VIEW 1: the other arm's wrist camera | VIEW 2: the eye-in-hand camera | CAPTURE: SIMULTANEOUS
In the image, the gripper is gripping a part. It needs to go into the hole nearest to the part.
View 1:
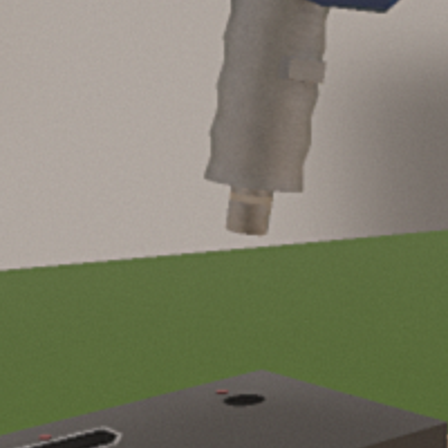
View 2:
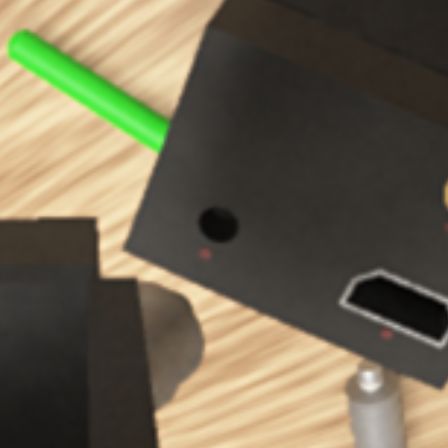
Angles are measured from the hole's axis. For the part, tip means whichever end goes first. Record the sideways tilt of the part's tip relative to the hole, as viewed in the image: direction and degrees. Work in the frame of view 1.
Left, 13°

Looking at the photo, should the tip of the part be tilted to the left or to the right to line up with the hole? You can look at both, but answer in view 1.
To the right.

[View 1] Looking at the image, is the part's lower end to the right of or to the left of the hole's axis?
right

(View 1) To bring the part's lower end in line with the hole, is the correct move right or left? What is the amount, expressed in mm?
left, 2.5 mm

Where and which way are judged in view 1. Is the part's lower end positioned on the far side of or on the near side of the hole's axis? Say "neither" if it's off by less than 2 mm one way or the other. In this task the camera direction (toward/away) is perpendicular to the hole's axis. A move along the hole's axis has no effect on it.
near side
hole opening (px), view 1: [244, 400]
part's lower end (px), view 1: [246, 231]
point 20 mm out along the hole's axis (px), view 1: [234, 283]
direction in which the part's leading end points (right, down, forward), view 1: [-0.12, 0.97, 0.20]
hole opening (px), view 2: [218, 225]
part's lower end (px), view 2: [173, 310]
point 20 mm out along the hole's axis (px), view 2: [186, 293]
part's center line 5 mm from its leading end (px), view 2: [157, 325]
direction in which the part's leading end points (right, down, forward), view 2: [0.50, -0.21, 0.84]
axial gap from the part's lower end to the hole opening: 28.8 mm
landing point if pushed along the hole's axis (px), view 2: [222, 208]
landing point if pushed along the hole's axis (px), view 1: [259, 403]

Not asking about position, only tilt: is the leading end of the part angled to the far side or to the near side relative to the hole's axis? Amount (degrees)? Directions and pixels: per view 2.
far side, 6°

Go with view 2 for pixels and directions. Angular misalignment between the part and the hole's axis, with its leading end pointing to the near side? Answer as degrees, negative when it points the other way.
-6
